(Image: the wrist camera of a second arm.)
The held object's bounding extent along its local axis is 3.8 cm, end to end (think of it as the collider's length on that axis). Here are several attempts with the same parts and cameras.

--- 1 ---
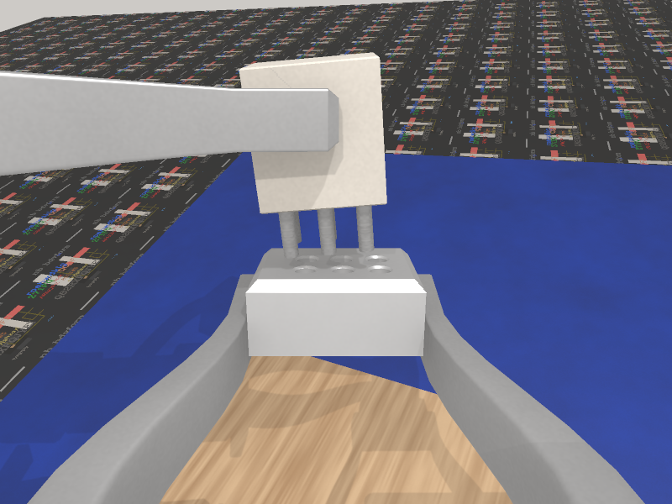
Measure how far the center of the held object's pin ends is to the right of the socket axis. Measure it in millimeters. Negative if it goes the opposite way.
-3
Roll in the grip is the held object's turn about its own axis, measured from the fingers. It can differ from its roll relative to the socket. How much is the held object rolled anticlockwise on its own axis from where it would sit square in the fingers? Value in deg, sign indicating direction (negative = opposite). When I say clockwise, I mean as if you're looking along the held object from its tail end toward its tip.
-5
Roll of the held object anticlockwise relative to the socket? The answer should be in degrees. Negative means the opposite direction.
-1
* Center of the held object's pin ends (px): (329, 245)
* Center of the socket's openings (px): (342, 264)

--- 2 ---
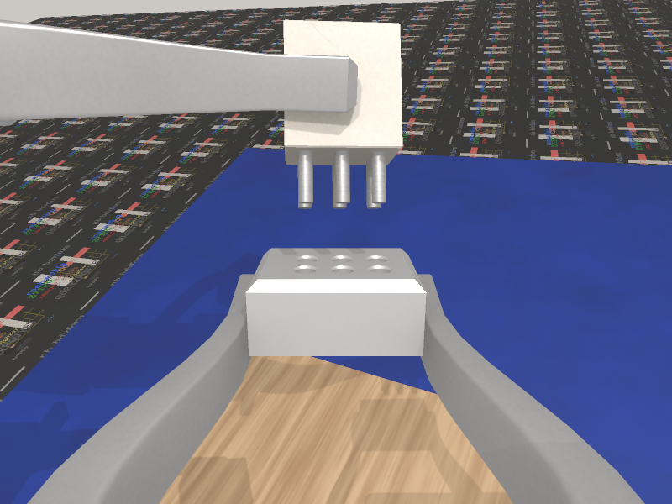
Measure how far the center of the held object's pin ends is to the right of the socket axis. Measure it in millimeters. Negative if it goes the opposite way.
0
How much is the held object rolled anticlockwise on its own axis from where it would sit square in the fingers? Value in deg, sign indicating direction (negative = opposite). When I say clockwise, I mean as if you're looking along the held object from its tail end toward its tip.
5
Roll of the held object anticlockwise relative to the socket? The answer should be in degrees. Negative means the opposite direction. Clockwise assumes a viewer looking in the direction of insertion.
5
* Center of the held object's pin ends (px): (341, 205)
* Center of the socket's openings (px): (342, 264)

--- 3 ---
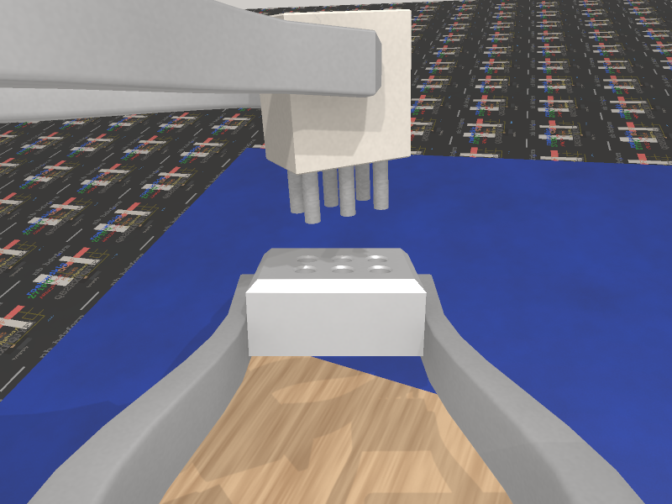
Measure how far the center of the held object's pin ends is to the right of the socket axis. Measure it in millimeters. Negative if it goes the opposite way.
-1
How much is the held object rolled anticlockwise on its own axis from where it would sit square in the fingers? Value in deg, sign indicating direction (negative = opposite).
-1
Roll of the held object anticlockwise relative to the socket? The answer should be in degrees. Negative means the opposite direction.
26
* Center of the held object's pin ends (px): (339, 209)
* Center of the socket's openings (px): (342, 264)

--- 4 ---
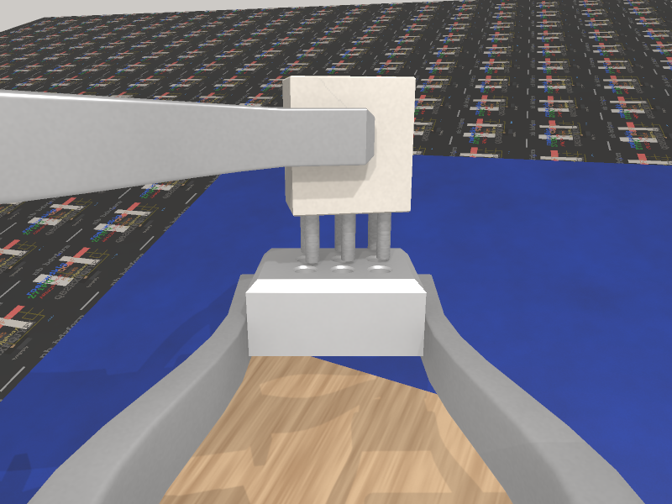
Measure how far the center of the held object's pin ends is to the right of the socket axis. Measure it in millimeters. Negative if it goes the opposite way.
0
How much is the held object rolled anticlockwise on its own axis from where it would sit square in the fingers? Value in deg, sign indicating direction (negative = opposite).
0
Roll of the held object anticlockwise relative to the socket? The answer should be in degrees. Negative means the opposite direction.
10
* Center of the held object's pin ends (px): (344, 254)
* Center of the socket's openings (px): (342, 264)

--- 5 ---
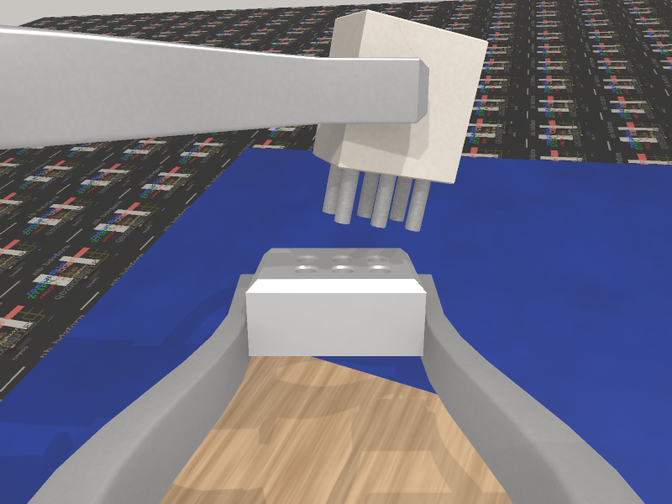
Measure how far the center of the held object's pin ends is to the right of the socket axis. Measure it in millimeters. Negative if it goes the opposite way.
6
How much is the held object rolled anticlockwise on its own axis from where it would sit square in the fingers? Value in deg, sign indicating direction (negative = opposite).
18
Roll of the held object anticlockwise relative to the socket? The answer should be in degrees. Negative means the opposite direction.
19
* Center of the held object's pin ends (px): (370, 220)
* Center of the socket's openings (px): (342, 264)

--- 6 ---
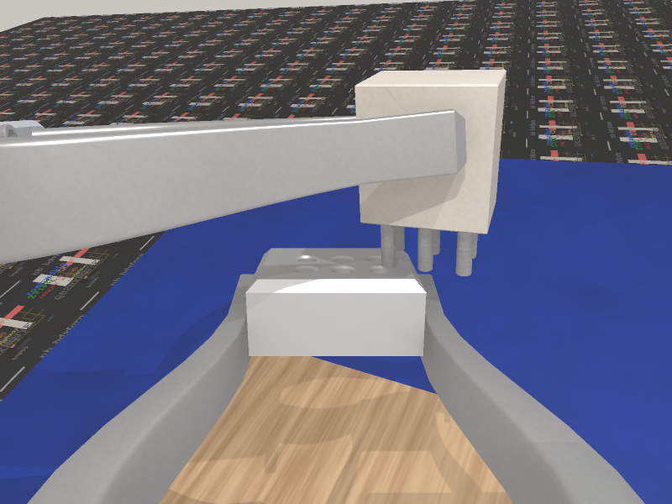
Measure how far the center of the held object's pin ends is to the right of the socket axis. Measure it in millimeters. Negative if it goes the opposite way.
19
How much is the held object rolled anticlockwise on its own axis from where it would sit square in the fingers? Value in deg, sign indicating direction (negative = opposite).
-21
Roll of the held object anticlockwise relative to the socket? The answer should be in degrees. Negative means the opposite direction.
-21
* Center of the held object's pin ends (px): (428, 259)
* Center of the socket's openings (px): (342, 264)

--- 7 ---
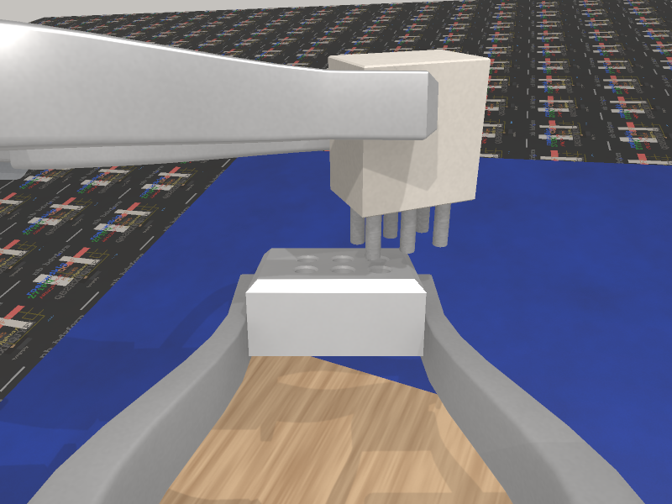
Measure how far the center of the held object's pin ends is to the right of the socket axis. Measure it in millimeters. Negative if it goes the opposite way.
12
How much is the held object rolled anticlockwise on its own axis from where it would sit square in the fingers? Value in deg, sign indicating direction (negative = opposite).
21
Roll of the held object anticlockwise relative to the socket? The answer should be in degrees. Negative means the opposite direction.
21
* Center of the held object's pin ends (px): (398, 242)
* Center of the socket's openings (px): (342, 264)

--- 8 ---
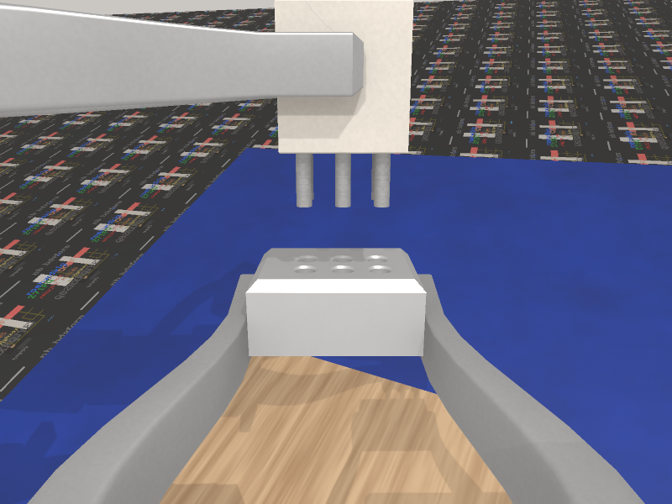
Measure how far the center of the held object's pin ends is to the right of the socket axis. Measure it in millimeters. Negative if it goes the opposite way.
0
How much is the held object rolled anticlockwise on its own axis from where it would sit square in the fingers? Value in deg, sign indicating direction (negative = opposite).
0
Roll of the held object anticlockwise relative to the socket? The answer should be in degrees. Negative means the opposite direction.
0
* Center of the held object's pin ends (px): (342, 202)
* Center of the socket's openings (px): (342, 264)
